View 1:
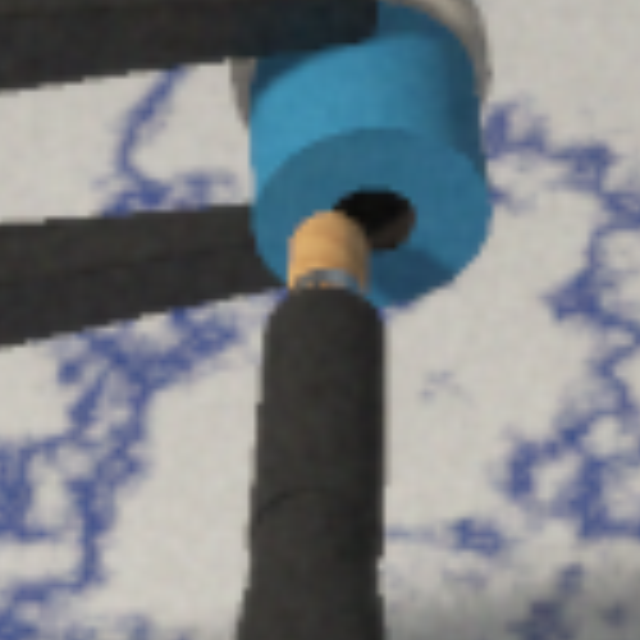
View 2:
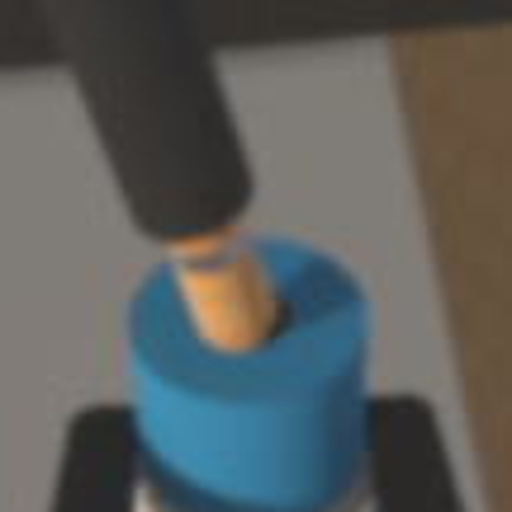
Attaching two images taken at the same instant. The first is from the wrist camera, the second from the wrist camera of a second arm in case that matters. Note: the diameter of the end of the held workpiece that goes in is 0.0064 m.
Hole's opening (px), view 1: (372, 221)
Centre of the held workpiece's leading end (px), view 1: (329, 237)
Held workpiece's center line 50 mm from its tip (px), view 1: (312, 606)
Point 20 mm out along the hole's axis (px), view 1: (385, 390)
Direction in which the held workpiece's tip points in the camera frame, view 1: [0.05, -0.63, 0.77]
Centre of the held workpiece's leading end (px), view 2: (241, 328)
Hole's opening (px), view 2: (246, 317)
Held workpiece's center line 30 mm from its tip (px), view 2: (139, 57)
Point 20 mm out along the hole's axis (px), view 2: (239, 132)
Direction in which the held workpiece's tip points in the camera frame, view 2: [0.27, 0.60, 0.75]
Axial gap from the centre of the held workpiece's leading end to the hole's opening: 2.4 mm
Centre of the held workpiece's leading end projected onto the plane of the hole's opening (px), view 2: (242, 348)
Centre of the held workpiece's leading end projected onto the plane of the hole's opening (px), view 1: (328, 218)
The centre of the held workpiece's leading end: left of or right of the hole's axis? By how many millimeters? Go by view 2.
Left, 0.5 mm
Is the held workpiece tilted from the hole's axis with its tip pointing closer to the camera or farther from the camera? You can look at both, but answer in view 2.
Farther
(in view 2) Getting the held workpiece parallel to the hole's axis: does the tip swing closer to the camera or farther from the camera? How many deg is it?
Closer, 3.6°
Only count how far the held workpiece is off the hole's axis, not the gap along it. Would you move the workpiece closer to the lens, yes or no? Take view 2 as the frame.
No
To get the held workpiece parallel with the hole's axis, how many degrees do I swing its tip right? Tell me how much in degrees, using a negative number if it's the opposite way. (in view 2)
-12.1
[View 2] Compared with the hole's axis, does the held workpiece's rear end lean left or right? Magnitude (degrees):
Left, 12.1°
